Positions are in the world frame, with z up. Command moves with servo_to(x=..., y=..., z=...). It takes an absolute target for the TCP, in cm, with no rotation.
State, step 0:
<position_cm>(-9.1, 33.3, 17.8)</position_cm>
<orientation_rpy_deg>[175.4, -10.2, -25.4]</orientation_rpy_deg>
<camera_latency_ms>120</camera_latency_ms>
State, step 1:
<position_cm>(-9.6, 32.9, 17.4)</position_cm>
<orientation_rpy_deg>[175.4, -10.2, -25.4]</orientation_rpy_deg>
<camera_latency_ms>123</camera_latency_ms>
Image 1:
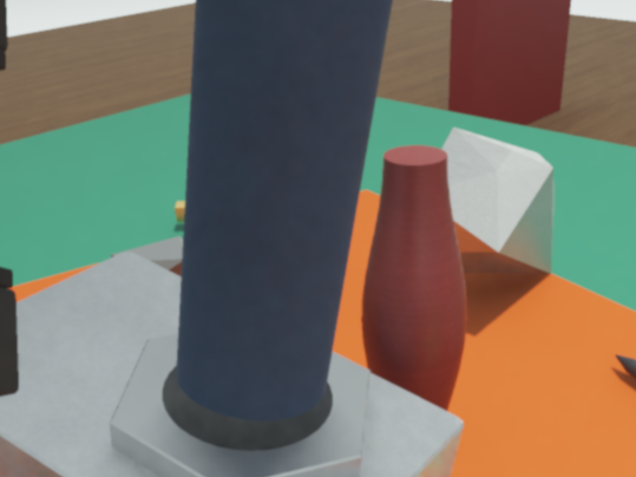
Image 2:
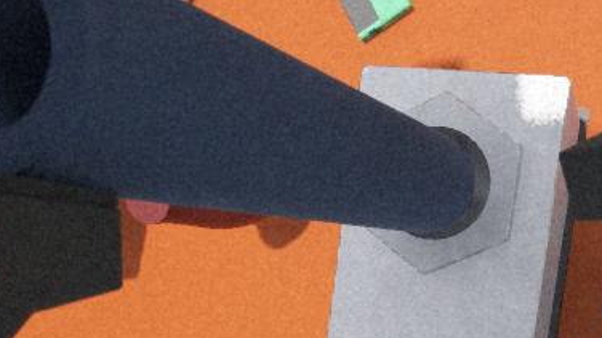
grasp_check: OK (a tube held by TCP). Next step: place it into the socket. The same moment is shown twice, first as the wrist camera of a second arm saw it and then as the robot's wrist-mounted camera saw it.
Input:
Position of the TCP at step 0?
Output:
(-9.1, 33.3, 17.8)
